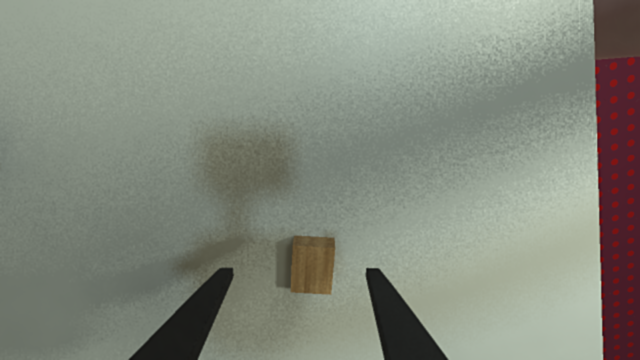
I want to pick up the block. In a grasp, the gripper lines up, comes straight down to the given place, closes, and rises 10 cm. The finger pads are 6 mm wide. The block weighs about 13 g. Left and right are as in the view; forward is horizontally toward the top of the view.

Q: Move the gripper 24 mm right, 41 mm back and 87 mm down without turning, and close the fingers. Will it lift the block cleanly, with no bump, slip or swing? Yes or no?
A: No

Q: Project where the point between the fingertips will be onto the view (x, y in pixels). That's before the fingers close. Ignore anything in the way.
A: (339, 256)

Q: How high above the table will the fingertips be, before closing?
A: 11 mm

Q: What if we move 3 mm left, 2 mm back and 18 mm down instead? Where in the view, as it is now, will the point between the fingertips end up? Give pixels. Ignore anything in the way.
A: (296, 256)

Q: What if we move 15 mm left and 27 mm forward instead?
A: (265, 220)

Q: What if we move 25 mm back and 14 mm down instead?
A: (301, 298)

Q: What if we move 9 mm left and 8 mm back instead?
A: (282, 286)
